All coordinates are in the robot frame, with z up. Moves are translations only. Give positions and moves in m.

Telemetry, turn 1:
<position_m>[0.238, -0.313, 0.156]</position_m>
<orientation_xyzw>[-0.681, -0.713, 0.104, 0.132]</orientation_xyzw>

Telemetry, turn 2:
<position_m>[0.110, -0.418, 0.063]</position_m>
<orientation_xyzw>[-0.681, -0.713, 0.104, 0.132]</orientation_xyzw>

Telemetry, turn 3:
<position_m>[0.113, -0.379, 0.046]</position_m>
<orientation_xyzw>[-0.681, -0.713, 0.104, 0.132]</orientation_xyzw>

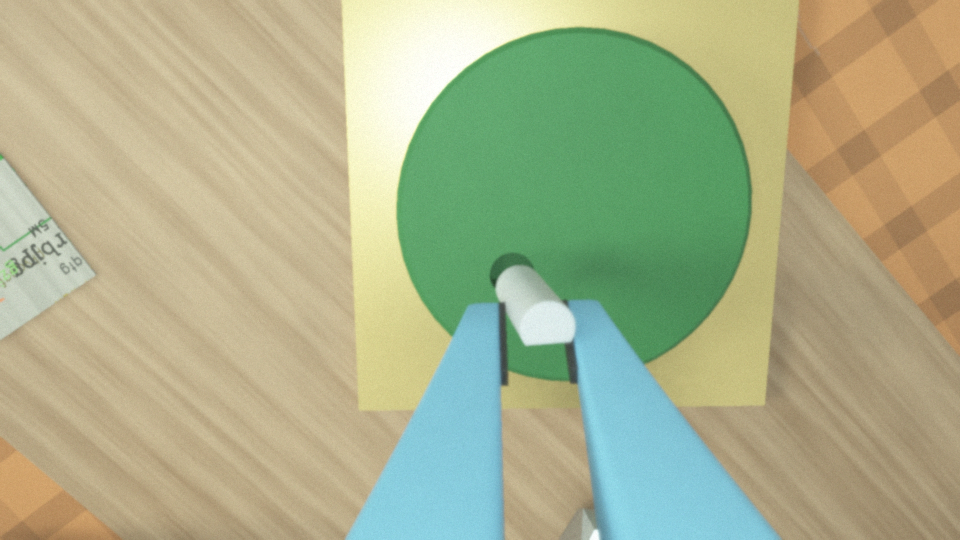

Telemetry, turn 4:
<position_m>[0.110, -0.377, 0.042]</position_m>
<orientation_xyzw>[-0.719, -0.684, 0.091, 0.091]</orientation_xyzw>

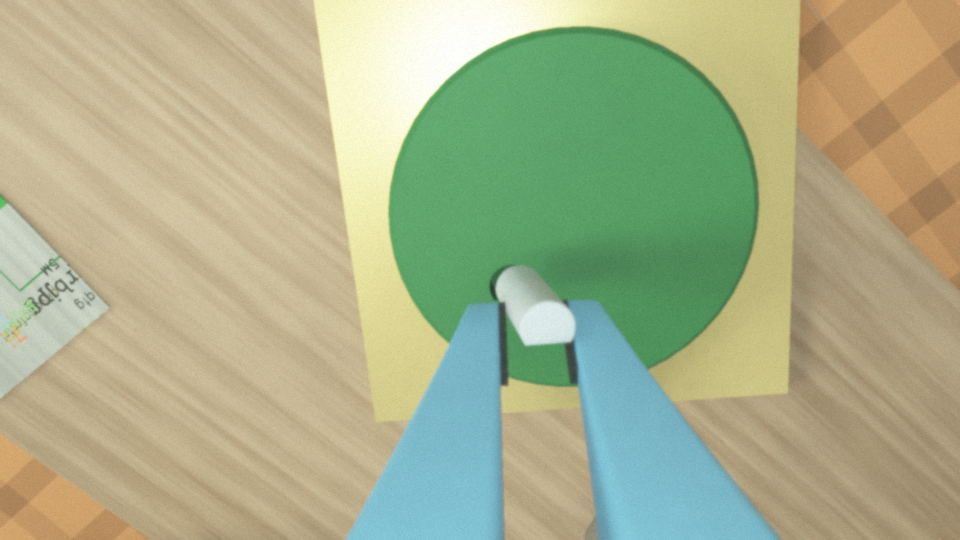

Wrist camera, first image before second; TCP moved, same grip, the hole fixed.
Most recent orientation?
[-0.719, -0.684, 0.091, 0.091]
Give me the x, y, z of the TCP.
[0.110, -0.377, 0.042]
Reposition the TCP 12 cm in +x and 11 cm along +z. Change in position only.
[0.120, 0.000, 0.110]
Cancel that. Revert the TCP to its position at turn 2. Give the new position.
[0.110, -0.418, 0.063]
